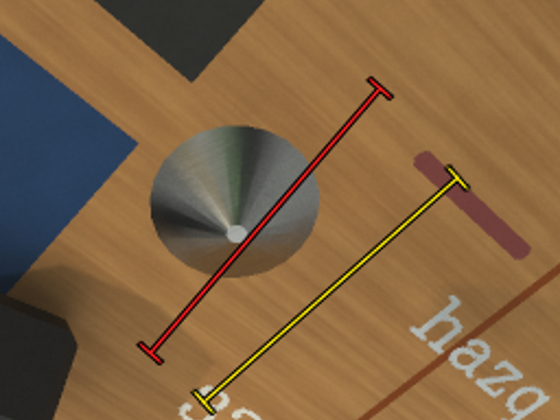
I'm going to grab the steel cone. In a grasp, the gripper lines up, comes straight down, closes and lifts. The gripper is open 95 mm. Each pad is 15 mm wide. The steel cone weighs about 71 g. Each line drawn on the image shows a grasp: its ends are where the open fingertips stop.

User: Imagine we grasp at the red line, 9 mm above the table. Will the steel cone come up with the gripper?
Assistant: No.
